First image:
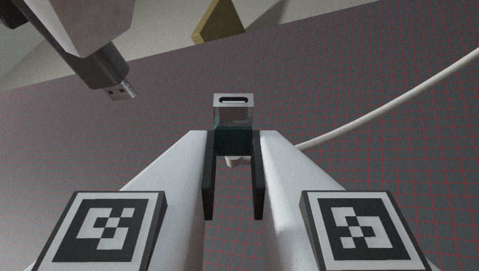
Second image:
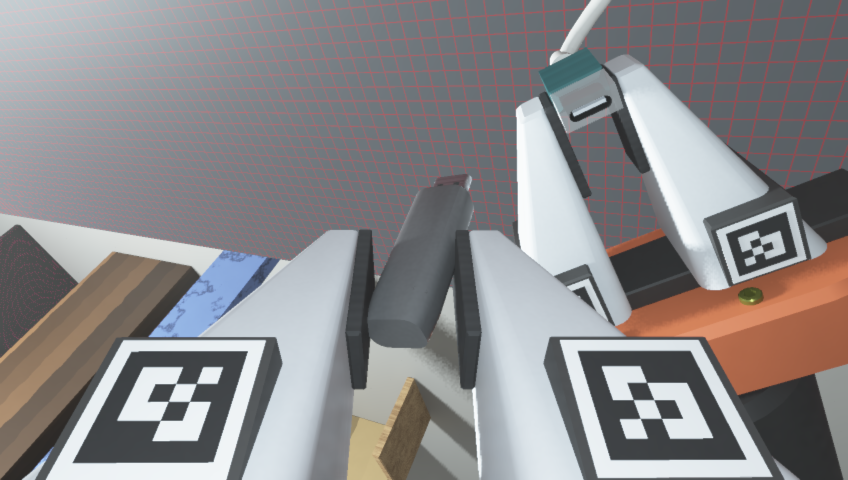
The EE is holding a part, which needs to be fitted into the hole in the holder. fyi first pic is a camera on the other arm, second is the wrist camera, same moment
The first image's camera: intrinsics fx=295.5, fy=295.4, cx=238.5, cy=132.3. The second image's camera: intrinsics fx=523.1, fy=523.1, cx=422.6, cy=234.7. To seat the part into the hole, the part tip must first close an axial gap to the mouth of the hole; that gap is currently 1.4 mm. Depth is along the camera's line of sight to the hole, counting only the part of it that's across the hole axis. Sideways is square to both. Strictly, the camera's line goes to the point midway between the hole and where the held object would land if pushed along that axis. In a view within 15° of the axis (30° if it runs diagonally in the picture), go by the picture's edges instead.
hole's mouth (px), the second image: [590, 108]
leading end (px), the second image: [453, 179]
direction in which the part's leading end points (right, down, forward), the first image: [0.30, 0.64, 0.71]
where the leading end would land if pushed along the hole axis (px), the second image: [453, 176]

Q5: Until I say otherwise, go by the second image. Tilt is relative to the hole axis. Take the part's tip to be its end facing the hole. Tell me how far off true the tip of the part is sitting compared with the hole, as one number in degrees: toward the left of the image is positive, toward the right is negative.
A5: -18°

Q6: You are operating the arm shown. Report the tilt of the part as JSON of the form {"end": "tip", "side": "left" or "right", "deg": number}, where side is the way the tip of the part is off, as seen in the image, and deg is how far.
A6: {"end": "tip", "side": "right", "deg": 18}
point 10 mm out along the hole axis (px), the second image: [604, 130]

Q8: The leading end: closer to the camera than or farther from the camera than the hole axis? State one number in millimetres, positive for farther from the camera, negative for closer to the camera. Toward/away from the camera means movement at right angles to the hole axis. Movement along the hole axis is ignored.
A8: 4.7

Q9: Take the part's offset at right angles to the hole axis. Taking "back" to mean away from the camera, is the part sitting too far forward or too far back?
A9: too far back

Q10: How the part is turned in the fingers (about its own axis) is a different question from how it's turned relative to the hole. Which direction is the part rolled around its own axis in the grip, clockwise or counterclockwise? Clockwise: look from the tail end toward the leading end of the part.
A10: counterclockwise
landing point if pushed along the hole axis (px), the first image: [126, 100]
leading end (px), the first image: [125, 97]
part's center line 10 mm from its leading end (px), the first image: [102, 69]
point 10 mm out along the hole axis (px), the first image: [233, 71]

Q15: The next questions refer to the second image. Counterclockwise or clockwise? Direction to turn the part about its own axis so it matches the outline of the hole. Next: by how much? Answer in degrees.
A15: 9° counterclockwise

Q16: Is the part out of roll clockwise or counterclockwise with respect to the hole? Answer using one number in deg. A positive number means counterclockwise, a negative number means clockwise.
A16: -9
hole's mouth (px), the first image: [233, 99]

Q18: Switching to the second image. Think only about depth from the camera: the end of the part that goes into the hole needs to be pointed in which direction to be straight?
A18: Away from the camera

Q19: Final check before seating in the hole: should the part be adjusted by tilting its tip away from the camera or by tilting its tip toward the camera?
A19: It should be adjusted by tilting its tip 3° away from the camera.
